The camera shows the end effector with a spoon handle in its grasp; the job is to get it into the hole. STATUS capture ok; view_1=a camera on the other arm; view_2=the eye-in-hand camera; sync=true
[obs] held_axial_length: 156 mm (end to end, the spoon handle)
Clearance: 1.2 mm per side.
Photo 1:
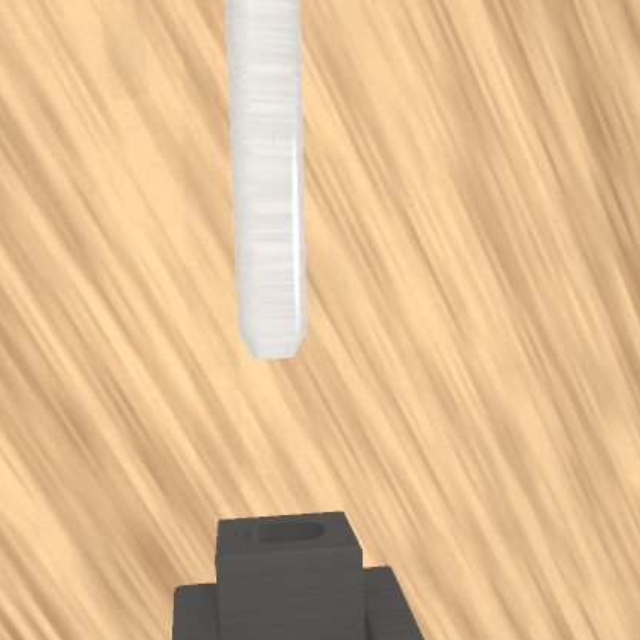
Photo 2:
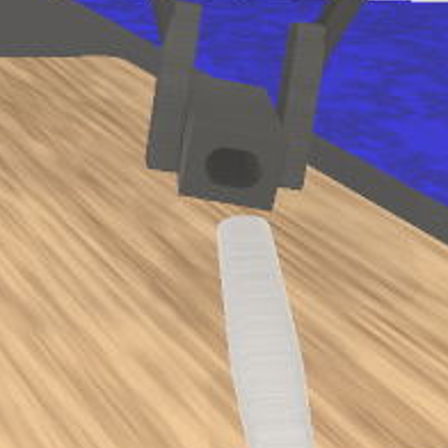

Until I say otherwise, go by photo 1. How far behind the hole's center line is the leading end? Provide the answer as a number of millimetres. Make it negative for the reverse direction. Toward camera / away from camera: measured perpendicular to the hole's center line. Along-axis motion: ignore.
2.8
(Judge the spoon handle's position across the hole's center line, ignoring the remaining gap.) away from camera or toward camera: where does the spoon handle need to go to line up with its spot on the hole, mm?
toward camera, 2.8 mm
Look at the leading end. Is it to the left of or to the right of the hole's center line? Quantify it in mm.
Left, 0.1 mm
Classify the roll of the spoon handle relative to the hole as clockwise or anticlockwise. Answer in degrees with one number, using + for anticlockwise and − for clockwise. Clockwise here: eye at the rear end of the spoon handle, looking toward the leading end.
15
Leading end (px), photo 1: (273, 357)
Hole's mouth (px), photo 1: (284, 531)
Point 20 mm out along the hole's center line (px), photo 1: (277, 407)
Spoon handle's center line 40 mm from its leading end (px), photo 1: (265, 78)
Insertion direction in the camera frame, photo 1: [0.06, 0.98, 0.19]
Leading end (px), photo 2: (242, 224)
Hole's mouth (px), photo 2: (233, 168)
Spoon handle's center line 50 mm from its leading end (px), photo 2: (262, 341)
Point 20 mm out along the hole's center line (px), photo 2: (242, 198)
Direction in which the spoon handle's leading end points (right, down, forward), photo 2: [-0.07, -0.38, 0.92]
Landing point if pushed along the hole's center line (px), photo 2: (231, 180)
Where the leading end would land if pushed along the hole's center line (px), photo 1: (283, 525)
